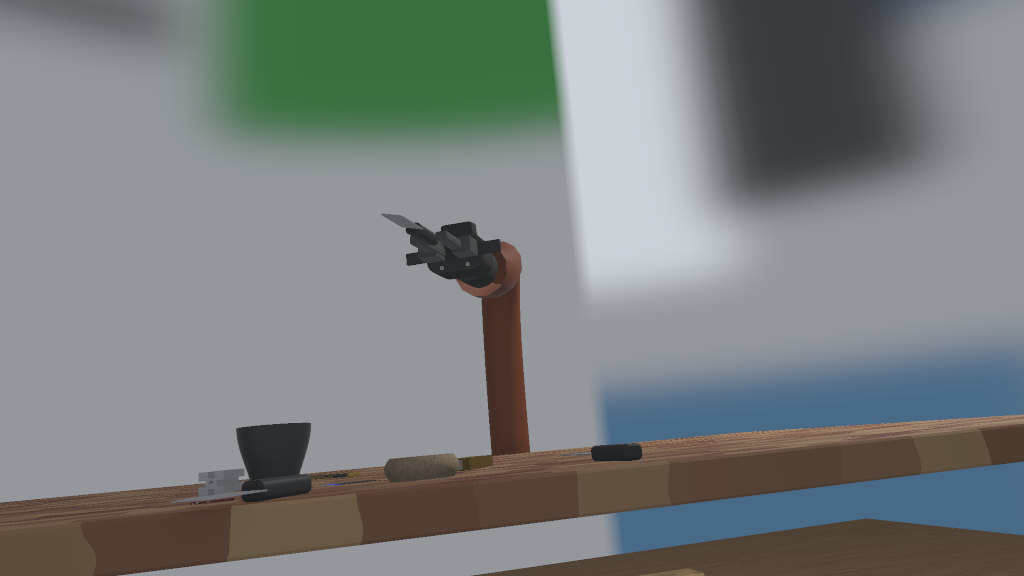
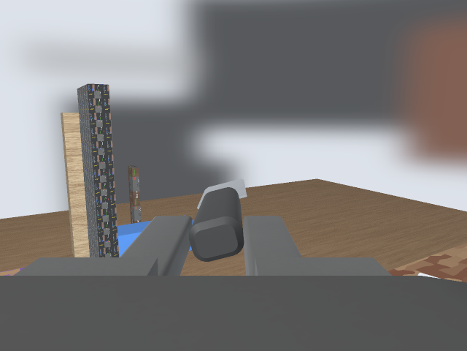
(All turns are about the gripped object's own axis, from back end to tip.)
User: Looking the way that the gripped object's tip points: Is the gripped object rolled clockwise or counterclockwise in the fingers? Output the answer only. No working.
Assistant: Counterclockwise
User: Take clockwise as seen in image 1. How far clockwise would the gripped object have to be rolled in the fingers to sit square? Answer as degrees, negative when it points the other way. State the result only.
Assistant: -15
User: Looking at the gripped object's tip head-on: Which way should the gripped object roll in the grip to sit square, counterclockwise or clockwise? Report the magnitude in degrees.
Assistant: Counterclockwise, 15 degrees
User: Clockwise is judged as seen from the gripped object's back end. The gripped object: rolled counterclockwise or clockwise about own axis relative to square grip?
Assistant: Counterclockwise
